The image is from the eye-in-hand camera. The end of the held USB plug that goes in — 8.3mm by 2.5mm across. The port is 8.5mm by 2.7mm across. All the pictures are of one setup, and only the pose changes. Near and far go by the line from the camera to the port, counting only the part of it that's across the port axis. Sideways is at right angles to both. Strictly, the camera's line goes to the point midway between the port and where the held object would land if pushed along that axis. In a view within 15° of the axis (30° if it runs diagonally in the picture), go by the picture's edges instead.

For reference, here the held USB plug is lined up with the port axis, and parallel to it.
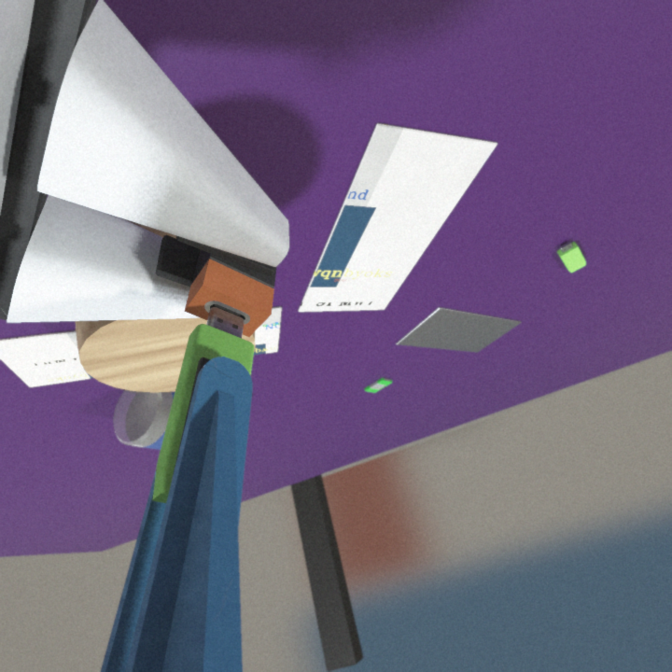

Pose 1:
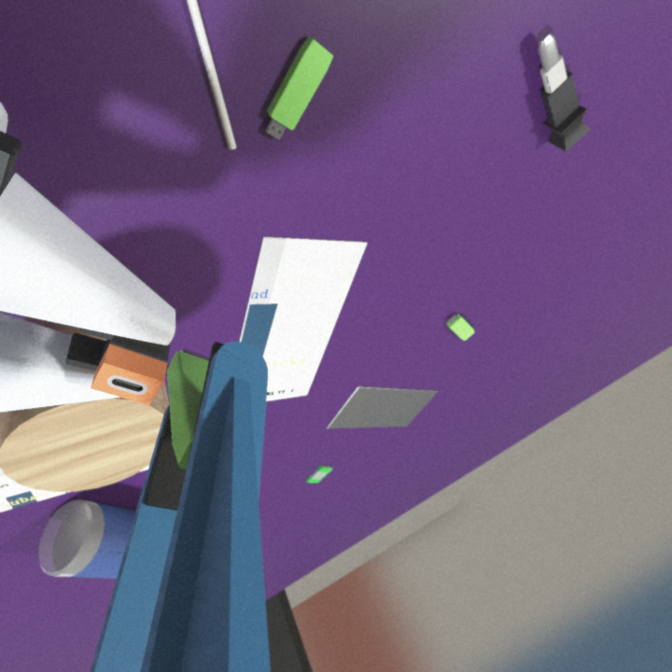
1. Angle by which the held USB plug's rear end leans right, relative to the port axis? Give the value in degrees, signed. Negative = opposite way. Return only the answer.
+5
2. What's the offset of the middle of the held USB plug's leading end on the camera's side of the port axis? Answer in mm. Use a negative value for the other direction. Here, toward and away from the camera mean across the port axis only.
+23.9
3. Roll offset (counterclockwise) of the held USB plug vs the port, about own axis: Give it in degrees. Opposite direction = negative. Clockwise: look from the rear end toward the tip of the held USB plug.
0
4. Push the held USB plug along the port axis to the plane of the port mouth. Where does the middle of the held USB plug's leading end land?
[198, 329]

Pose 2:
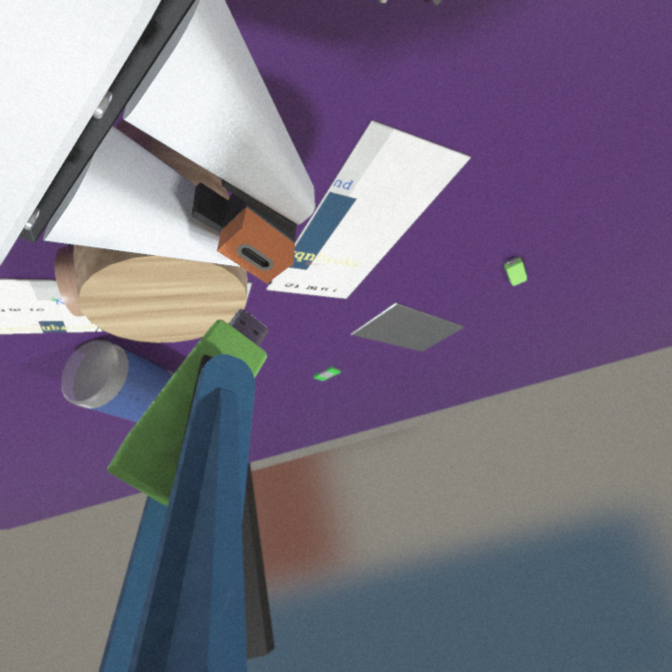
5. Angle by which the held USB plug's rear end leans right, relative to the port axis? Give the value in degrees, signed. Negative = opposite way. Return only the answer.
-20
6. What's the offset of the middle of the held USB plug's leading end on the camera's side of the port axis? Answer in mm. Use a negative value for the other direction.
+1.5
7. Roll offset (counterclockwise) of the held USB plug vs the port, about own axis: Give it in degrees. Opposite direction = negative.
+10
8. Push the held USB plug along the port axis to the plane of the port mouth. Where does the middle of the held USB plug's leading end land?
[263, 254]
